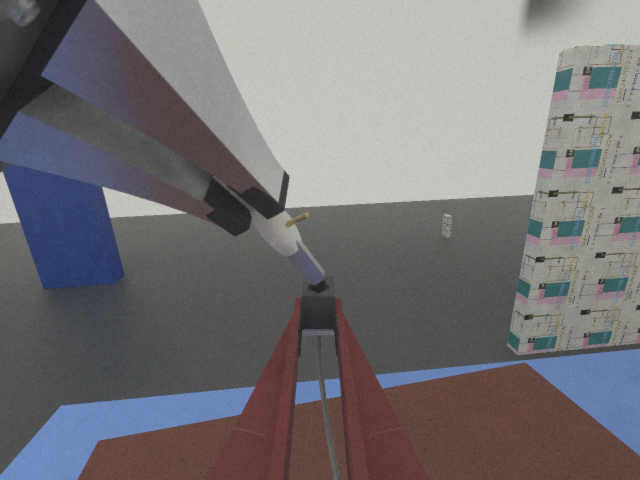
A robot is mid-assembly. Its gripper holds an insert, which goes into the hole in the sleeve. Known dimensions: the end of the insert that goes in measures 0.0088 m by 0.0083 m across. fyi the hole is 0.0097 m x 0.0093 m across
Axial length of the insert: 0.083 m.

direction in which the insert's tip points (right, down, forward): [0.54, 0.74, 0.39]
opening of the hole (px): [318, 285]
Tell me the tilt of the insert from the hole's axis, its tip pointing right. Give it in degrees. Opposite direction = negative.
+33
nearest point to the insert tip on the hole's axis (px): [318, 274]
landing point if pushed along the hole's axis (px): [317, 290]
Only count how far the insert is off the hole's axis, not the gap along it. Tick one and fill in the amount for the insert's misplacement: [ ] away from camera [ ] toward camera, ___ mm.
Toward camera, 3 mm
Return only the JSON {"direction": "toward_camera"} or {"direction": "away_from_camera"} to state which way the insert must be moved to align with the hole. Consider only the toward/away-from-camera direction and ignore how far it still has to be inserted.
{"direction": "away_from_camera"}
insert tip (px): [317, 278]
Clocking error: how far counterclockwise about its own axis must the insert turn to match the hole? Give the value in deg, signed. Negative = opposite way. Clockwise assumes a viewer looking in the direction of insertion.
+15
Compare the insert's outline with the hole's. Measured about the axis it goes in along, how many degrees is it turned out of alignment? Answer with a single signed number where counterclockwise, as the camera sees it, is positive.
-15 degrees
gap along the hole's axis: 6 mm
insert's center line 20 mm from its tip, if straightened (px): [317, 237]
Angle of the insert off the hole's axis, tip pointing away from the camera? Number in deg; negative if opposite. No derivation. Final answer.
-1
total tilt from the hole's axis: 33°
